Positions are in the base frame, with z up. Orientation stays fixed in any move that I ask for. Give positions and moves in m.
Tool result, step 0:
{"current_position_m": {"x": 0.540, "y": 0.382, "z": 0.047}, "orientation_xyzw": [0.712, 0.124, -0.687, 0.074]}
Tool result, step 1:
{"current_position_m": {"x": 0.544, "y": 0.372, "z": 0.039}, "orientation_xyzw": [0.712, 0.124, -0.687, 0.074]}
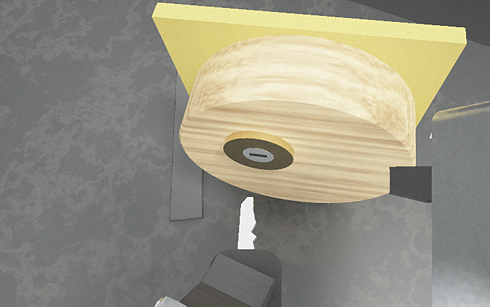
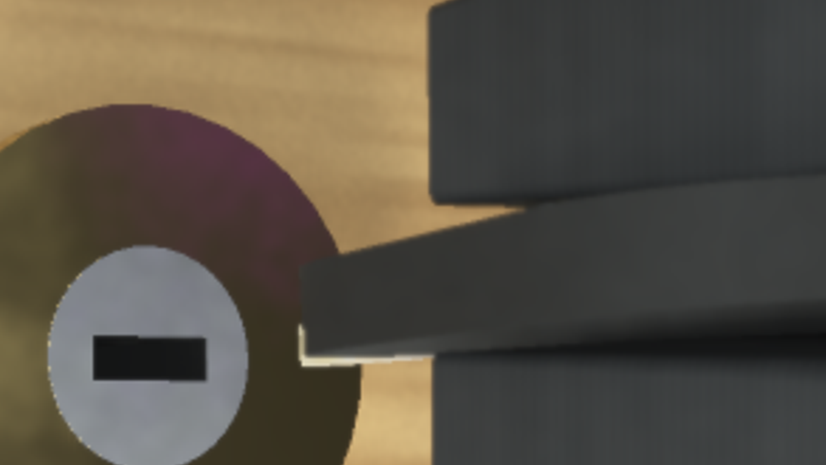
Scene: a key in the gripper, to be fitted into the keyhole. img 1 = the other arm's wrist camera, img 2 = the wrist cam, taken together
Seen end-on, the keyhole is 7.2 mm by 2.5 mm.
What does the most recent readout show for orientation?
[0.712, 0.124, -0.687, 0.074]
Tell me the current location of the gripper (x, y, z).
{"x": 0.544, "y": 0.372, "z": 0.039}
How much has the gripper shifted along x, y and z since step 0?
{"x": 0.004, "y": -0.010, "z": -0.008}
